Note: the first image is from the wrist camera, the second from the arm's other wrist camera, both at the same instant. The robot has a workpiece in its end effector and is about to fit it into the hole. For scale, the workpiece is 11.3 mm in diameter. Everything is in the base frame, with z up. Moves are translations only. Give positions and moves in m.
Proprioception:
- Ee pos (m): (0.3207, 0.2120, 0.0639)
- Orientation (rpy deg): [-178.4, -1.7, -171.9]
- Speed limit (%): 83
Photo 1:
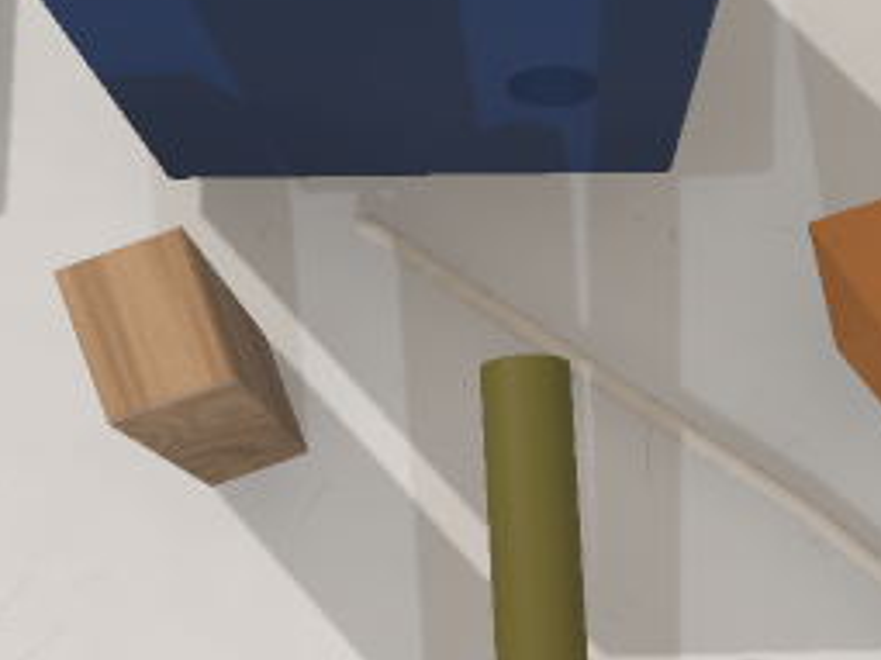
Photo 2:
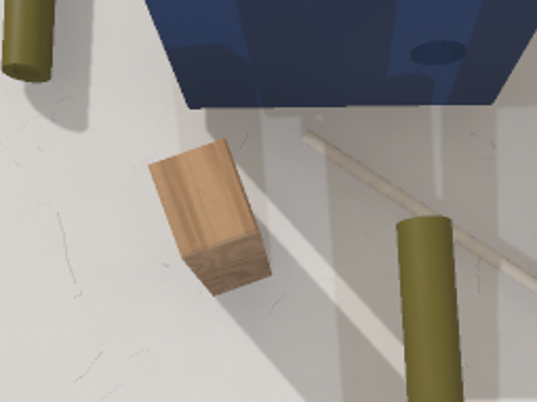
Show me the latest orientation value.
[-178.4, -1.7, -171.9]
